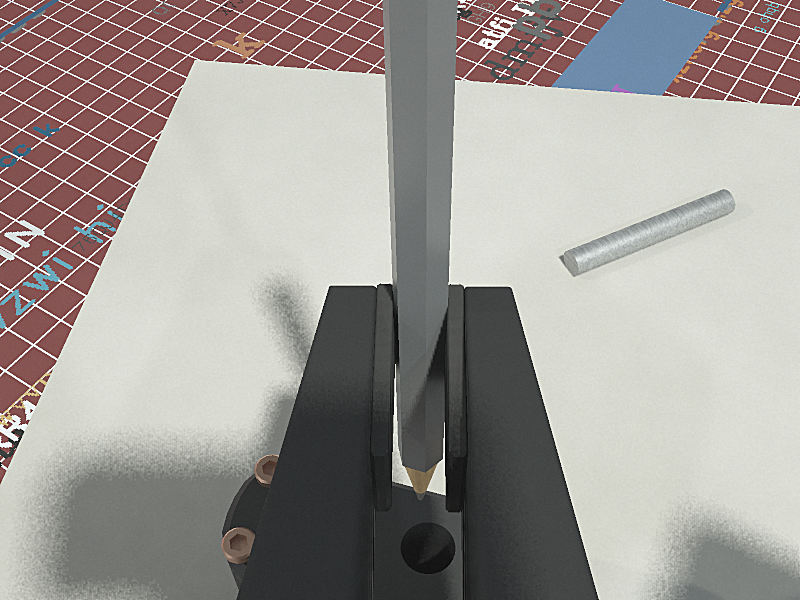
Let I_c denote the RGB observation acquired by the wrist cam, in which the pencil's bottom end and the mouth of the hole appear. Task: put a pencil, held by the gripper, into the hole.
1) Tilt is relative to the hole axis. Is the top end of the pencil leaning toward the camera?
No
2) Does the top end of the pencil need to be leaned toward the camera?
Yes
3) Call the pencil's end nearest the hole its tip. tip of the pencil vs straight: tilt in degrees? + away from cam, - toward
-2°
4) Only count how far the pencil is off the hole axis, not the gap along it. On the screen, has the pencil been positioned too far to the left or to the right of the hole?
It has been positioned too far to the left.
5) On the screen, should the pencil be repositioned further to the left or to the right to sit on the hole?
It should be repositioned further to the right.
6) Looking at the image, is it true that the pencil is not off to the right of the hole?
Yes
